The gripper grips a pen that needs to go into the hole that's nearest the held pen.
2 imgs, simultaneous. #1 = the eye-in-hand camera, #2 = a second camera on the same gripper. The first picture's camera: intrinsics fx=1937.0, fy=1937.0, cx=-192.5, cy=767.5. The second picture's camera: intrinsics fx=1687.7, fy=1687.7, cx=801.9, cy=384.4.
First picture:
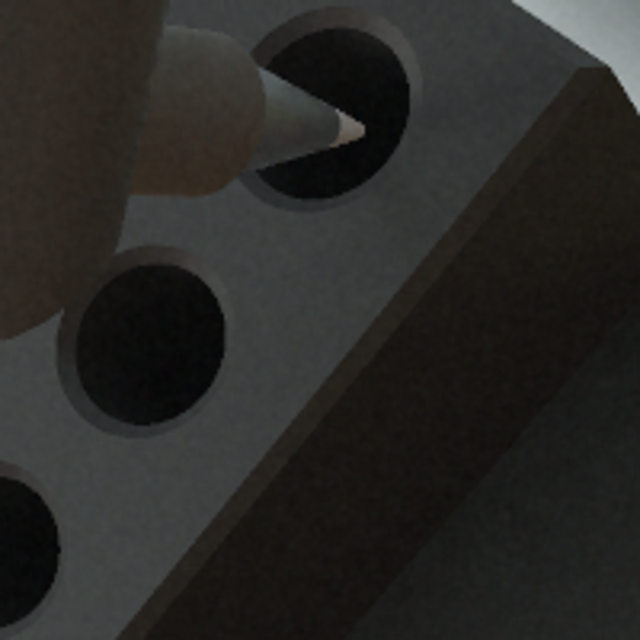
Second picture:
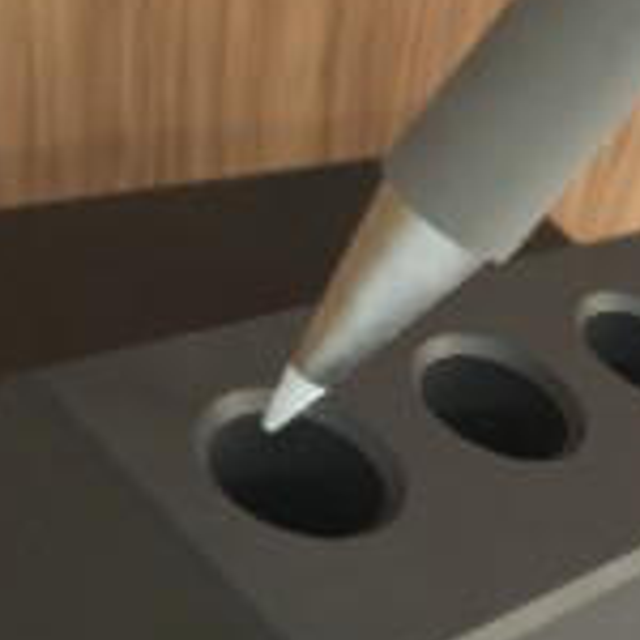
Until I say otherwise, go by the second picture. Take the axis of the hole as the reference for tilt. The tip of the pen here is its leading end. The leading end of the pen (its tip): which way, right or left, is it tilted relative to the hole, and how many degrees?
Left, 12.9°
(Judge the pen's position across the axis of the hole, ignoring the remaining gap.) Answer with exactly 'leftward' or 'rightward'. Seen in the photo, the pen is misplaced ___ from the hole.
leftward
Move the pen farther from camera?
No
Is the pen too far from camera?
Yes
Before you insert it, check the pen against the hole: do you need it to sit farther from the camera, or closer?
Closer
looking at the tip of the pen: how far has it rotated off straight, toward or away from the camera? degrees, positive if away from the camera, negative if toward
-10.9°
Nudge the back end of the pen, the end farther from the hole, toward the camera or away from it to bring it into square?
Toward the camera
